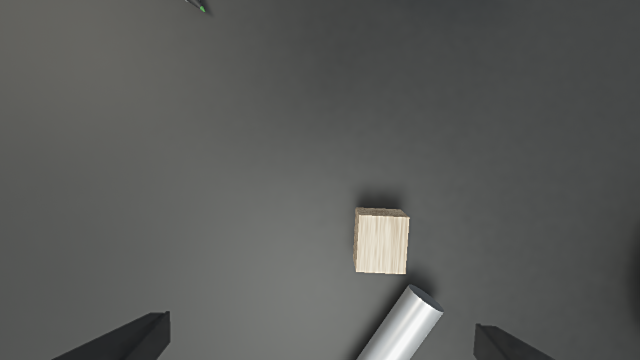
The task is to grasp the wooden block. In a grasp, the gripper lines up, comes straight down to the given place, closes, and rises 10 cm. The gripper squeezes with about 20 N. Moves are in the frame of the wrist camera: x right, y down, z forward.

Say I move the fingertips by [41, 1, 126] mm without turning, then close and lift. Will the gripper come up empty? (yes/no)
yes

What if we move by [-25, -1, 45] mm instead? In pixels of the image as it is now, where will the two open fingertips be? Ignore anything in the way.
[158, 277] and [364, 285]

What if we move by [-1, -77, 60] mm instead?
[226, 103] and [413, 108]

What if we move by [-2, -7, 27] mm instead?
[197, 275] and [433, 283]
